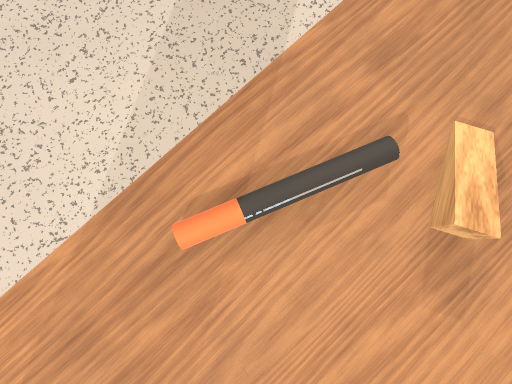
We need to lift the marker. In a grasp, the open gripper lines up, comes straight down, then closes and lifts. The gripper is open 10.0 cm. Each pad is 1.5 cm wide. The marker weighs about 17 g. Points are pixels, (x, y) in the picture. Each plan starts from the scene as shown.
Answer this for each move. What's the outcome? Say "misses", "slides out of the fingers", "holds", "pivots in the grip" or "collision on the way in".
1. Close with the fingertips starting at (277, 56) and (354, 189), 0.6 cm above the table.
holds
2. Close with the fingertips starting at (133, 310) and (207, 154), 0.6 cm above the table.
slides out of the fingers
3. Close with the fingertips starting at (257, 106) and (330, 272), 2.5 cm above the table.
misses
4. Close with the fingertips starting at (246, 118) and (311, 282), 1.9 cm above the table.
misses
